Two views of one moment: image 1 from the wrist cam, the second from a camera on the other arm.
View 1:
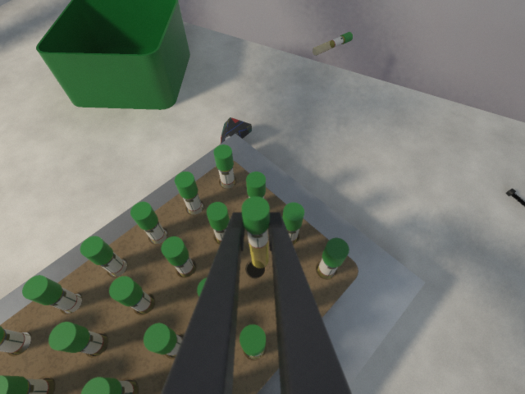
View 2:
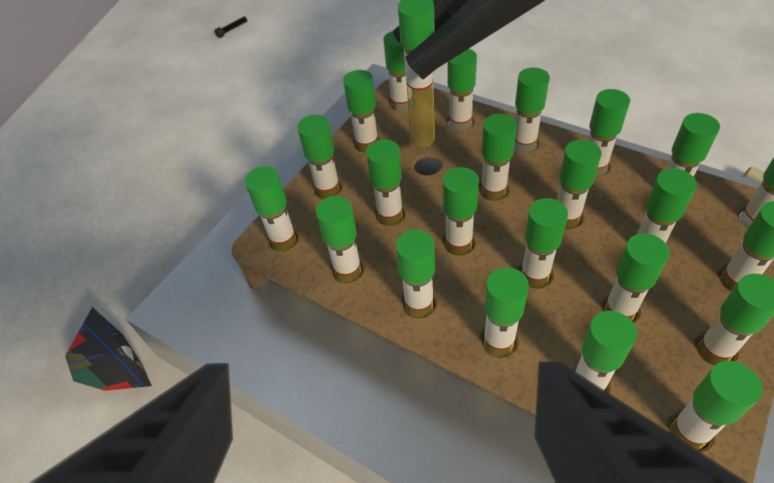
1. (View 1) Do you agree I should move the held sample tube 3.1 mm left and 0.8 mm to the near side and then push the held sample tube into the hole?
Yes. It's already straight, so go ahead.
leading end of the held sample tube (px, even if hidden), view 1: (260, 260)
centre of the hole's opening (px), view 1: (255, 268)
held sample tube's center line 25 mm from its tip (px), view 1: (258, 244)
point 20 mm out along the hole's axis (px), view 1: (255, 258)
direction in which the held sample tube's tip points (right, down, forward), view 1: [0.04, 0.55, 0.83]
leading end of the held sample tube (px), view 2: (422, 140)
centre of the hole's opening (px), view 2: (427, 164)
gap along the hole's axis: 12.9 mm
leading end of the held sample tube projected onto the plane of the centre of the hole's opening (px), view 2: (423, 160)
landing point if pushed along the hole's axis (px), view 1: (260, 267)
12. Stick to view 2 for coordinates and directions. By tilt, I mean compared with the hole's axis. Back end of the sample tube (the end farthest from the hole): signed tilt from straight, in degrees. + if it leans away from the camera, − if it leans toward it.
-1.6°
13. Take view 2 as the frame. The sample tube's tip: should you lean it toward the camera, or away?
toward
